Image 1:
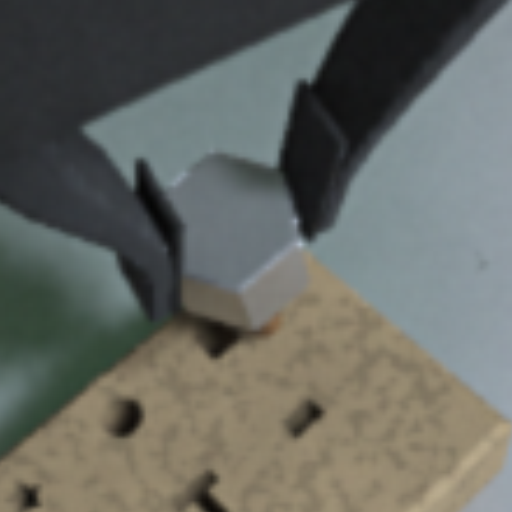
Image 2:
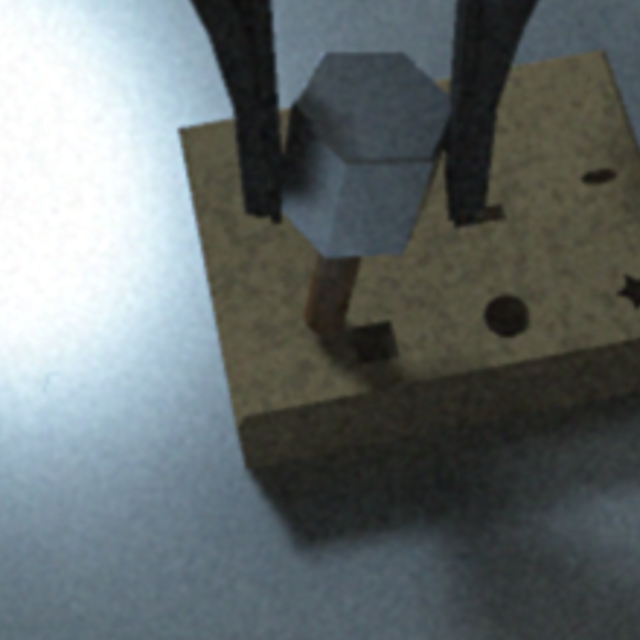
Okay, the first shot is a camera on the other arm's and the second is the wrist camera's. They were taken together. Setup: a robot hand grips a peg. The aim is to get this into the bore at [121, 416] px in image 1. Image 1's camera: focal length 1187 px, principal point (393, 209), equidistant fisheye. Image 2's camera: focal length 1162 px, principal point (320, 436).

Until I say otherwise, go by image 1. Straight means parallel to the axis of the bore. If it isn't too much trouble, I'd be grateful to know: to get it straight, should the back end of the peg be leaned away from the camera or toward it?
Away

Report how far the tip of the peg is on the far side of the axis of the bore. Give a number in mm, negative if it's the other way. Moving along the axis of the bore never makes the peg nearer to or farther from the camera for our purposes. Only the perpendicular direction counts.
9.5

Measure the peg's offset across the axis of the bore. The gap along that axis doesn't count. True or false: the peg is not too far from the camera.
False

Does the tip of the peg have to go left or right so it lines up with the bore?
Left

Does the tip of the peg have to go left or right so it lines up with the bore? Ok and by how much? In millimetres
Left, 27.2 mm

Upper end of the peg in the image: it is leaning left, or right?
left

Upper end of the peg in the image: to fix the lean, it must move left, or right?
right
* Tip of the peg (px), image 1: (263, 319)
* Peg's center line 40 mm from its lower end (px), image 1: (230, 233)
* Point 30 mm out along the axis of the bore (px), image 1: (85, 326)
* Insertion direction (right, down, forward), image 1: [-0.02, 0.58, 0.81]
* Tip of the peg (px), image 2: (324, 318)
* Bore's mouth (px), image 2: (507, 316)
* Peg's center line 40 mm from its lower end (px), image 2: (369, 134)
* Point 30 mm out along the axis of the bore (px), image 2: (538, 218)
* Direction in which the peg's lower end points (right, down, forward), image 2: [-0.14, 0.49, 0.86]
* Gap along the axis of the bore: 2.8 mm
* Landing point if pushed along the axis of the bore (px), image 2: (324, 326)
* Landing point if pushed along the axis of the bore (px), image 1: (264, 328)
